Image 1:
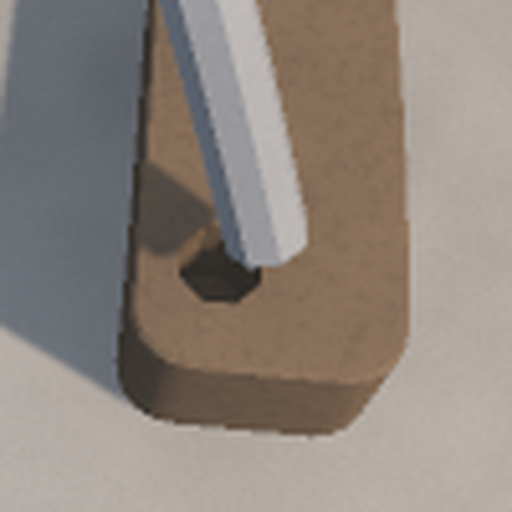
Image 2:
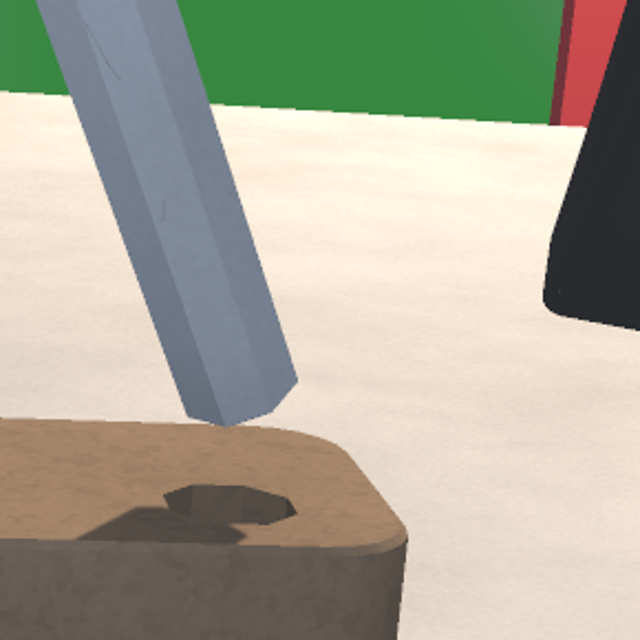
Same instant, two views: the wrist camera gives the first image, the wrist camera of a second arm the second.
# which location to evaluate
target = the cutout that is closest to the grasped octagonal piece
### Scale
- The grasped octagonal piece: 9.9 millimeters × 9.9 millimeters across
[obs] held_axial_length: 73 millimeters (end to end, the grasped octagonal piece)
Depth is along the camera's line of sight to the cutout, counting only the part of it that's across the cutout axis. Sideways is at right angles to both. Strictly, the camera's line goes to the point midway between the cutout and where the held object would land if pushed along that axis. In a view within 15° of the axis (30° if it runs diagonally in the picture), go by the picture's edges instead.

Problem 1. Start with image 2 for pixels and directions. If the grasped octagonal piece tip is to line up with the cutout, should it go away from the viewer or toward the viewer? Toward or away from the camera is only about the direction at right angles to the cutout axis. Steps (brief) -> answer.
Image 2: leading end at [239, 388], cutout at [229, 504]
Image 1: leading end at [268, 242], cutout at [221, 264]
Let g be the gap along the axis, d the offset away from image 2's camera, and s the offset to the right in image 2
s ≈ -0.1 mm
In image 2 it looks 10.1 mm out along the axis: 0.96 g + 0.29 d = 10.1
In image 1 it looks 4.8 mm across the axis (right is positive): 1.0 d + 0.05 s = 4.8
Solving: g = 9.1 mm, d = 4.8 mm
Answer: Toward
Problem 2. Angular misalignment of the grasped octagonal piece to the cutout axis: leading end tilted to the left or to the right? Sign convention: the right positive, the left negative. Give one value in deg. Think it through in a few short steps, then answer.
Leading end at [239, 388]
30 mm back along its center line: [142, 104]
If it were straight, that would be at [270, 37]
The difference has a component of 118.1 px to the left
At about 12.43 px/mm, that's 118.1 / 12.43 = 9.5 mm
Its top leans asin(9.5 / 30) = 18° that way, so its leading end points to the right
Answer: 18
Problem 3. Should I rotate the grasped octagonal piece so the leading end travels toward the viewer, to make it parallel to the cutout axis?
Yes
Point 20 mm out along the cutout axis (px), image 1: [246, 189]
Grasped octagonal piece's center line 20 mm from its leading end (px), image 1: [236, 109]
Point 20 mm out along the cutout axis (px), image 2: [250, 275]
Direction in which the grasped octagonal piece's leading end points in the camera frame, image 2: [0.32, 0.72, 0.61]
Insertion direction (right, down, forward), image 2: [-0.05, 0.96, 0.29]
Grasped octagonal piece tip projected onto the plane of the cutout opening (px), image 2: [230, 488]
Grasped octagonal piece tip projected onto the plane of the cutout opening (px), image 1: [255, 274]
